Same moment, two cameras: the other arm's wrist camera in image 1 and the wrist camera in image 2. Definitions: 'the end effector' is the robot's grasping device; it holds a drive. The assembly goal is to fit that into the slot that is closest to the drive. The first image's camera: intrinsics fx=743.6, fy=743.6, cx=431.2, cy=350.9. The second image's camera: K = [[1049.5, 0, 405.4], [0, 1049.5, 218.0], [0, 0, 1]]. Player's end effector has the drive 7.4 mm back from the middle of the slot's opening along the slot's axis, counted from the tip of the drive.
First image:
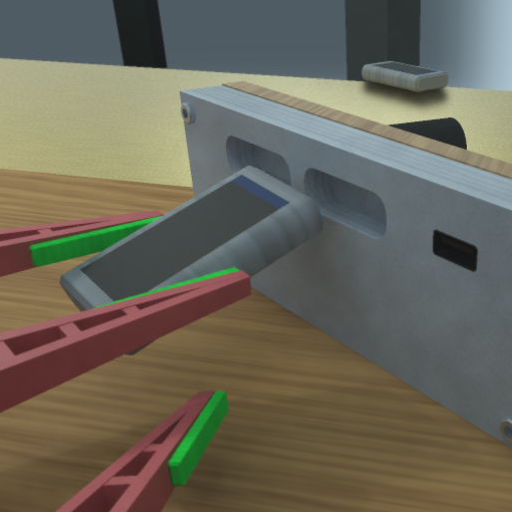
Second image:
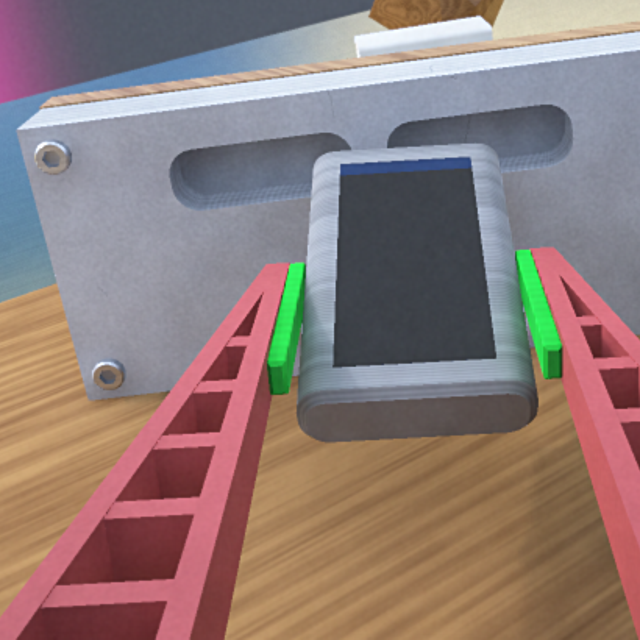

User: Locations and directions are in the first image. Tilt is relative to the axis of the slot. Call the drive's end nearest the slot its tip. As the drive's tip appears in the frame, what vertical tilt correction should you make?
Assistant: Tip tilted down
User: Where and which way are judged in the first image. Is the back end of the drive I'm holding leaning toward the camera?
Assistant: No.
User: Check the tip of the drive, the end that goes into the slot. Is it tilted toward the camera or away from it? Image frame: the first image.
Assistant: Toward the camera
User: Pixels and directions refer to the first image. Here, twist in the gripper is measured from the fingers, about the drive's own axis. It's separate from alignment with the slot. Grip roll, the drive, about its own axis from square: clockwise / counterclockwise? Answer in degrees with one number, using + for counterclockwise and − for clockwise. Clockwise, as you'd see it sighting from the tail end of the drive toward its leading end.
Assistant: 0.0
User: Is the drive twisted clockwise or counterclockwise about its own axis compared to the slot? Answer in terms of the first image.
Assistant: Clockwise
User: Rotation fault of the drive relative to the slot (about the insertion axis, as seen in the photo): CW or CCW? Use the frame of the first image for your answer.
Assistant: CW
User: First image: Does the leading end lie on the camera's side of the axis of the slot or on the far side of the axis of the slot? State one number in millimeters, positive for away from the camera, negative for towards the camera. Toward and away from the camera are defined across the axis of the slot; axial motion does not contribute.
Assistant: +12
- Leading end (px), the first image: (287, 195)
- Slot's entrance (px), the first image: (343, 202)
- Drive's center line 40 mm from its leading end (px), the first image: (149, 280)
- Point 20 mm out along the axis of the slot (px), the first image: (273, 220)
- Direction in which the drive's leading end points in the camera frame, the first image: [0.72, -0.58, 0.40]
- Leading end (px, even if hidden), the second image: (406, 167)
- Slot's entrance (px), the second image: (480, 144)
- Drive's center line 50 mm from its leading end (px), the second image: (416, 388)
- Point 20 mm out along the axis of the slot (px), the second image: (490, 180)
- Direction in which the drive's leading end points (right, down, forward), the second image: [-0.03, -0.63, 0.78]
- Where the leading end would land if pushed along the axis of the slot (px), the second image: (405, 154)
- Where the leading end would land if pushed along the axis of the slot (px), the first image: (311, 189)
